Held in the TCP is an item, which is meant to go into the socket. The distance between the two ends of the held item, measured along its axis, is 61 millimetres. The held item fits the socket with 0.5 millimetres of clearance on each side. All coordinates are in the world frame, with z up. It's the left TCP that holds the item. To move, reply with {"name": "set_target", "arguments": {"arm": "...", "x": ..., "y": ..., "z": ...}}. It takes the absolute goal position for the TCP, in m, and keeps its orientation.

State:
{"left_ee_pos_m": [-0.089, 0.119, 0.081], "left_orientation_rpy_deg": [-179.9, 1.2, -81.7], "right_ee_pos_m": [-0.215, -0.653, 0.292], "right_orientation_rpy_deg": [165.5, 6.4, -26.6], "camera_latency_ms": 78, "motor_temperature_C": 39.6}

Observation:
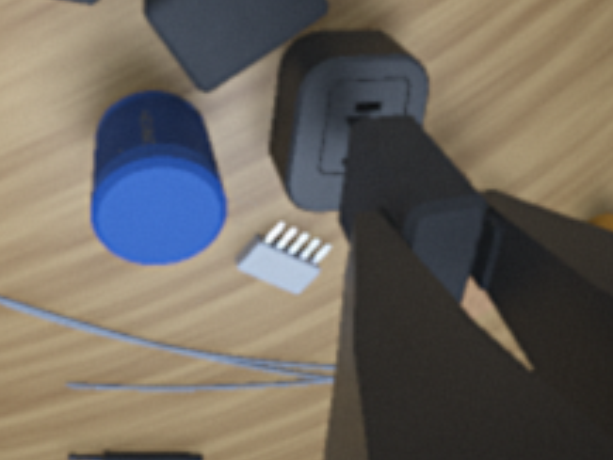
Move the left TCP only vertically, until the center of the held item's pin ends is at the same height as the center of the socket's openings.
{"name": "set_target", "arguments": {"arm": "left", "x": -0.089, "y": 0.119, "z": 0.073}}
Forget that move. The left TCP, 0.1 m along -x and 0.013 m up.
{"name": "set_target", "arguments": {"arm": "left", "x": -0.189, "y": 0.119, "z": 0.094}}
